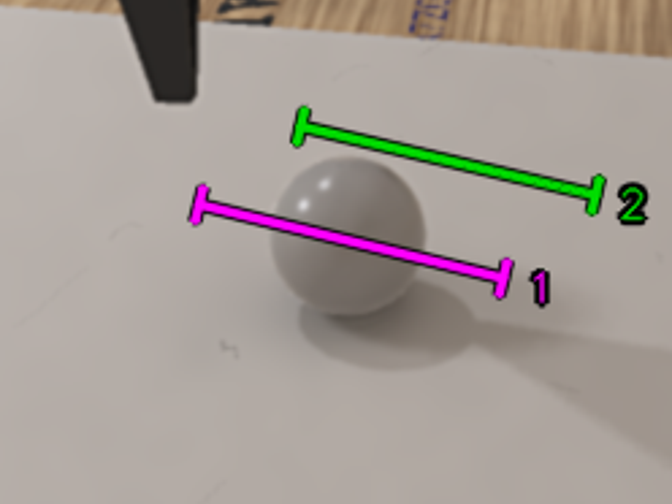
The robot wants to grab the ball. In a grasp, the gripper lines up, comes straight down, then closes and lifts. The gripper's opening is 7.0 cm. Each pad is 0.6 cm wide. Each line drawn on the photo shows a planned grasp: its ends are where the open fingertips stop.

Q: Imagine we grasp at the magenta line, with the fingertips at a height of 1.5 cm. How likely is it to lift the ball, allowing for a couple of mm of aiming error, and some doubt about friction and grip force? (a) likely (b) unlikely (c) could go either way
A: a
